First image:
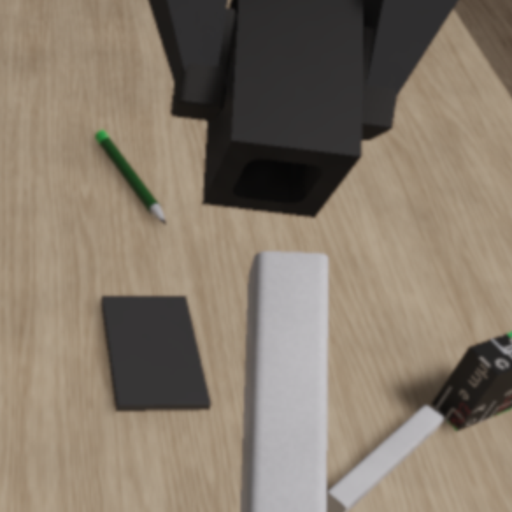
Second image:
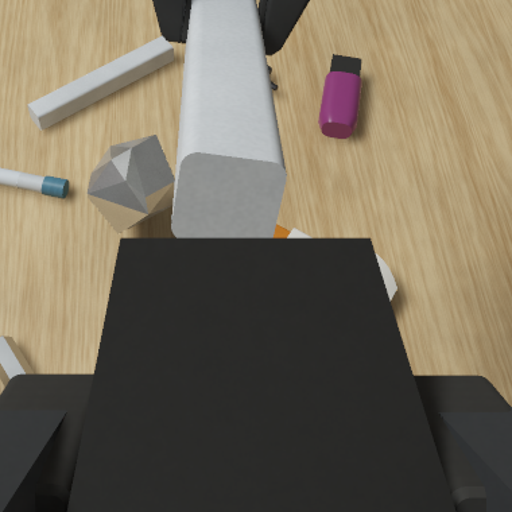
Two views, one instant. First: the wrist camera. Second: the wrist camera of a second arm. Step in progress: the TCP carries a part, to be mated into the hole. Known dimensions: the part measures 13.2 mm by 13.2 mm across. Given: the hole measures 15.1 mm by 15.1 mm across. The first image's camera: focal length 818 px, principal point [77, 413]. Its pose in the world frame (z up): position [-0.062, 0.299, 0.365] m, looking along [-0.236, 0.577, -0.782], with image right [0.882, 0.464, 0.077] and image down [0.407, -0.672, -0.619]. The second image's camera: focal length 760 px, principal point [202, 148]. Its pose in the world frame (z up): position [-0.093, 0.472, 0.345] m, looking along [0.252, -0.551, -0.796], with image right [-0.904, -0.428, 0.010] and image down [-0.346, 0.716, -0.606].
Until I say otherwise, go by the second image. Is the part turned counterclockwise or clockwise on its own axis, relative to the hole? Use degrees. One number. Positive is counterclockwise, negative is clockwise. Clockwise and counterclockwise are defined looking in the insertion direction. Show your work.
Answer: Across its leading end, its midline runs from [175, 196] to [279, 209]
Matched to the hole, that would run from [175, 202] to [280, 202]
So it's rolled about 9° counterclockwise
Answer: 9
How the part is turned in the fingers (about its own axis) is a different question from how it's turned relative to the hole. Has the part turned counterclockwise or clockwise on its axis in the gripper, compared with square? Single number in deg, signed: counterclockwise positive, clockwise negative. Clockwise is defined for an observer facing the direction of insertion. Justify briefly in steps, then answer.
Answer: Across its leading end, its midline runs from [175, 196] to [279, 209]
Square in the fingers, that would run from [175, 196] to [279, 209]
So it's rolled about 0°
Answer: 0
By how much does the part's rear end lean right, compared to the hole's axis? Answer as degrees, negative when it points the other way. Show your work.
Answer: Leading end at [227, 202]
50 mm back along its center line: [222, 55]
If it were straight, that would be at [224, 57]
The difference has a component of 1.9 px left
At about 5.45 px/mm, that's 1.9 / 5.45 = 0.3 mm
Its rear end leans asin(0.3 / 50) = 0° that way
Answer: 0
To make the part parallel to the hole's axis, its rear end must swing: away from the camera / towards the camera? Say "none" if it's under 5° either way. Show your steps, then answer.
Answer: Leading end at [227, 202]
50 mm back along its center line: [222, 55]
If it were straight, that would be at [224, 57]
The difference has a component of 2.3 px towards the camera
At about 5.12 px/mm, that's 2.3 / 5.12 = 0.4 mm
Its rear end leans asin(0.4 / 50) = 0° that way
Answer: none
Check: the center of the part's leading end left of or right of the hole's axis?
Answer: Left
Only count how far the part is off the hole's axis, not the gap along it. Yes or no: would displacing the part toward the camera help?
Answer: No
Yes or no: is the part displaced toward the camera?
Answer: Yes
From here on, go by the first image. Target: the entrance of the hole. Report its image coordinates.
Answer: [276, 182]
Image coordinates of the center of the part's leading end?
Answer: [286, 268]
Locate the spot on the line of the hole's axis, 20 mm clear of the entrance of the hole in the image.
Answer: [273, 276]
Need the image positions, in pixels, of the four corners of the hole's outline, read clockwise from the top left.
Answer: [249, 156], [327, 166], [300, 205], [229, 196]
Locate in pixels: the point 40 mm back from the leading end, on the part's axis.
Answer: [282, 479]
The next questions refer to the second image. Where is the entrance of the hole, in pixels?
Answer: [243, 334]
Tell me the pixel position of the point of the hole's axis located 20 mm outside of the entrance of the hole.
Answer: [238, 227]
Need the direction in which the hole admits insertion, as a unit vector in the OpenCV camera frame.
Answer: [-0.02, 0.47, -0.88]
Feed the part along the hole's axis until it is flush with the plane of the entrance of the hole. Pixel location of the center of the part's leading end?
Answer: [230, 305]
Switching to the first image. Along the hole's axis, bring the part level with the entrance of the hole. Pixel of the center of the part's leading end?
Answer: [289, 172]
